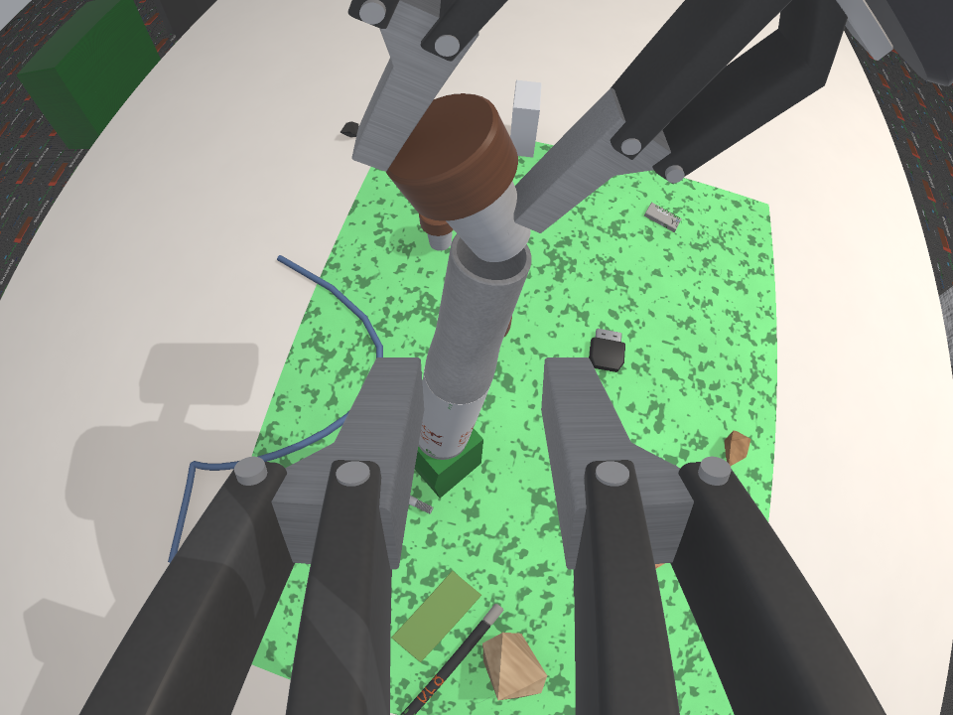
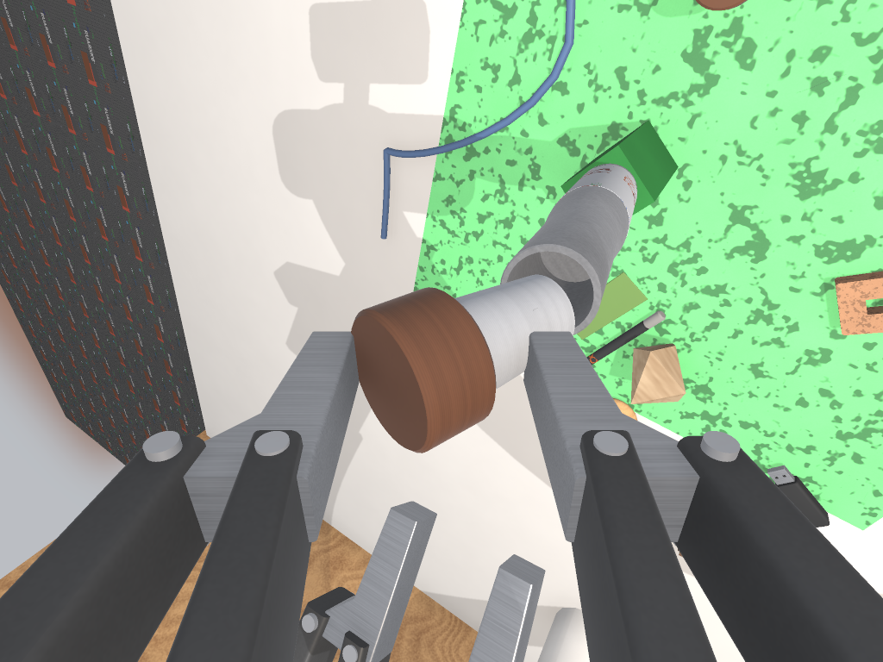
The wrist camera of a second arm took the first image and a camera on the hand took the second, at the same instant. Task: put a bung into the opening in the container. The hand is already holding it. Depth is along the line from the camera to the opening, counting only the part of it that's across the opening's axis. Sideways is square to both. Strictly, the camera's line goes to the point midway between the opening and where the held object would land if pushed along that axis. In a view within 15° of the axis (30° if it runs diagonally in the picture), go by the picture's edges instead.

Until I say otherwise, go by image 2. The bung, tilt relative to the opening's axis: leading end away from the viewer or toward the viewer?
Toward

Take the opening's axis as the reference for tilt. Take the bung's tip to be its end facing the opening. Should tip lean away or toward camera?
away

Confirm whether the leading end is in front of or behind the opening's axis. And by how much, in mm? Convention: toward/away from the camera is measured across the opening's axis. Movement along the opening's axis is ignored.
0.9 mm behind

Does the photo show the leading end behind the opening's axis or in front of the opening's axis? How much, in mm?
0.9 mm behind

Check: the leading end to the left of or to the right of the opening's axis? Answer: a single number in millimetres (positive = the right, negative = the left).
+1.3

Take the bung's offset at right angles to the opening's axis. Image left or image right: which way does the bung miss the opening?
Image right

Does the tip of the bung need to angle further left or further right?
Further left

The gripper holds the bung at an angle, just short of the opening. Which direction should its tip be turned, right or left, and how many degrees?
Left, 27 degrees

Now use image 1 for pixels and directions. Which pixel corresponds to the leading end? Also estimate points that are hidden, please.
(500, 235)

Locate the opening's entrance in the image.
(491, 252)

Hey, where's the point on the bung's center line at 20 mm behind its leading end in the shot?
(475, 194)

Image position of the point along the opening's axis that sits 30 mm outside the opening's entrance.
(512, 179)

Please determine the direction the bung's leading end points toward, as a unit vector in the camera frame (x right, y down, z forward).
[0.36, 0.37, 0.86]

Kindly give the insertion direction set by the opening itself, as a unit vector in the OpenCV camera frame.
[-0.17, 0.49, 0.85]

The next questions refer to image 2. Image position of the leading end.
(543, 312)

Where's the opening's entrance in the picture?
(548, 294)

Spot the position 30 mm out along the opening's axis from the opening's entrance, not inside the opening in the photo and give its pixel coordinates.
(519, 344)

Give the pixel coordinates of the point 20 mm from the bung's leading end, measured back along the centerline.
(479, 341)

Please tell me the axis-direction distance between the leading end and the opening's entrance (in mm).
9.2

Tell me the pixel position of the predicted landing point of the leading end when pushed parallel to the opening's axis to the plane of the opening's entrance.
(551, 299)

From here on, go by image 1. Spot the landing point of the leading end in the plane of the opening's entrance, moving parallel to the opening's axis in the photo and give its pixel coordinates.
(494, 255)

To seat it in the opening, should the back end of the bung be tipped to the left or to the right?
right
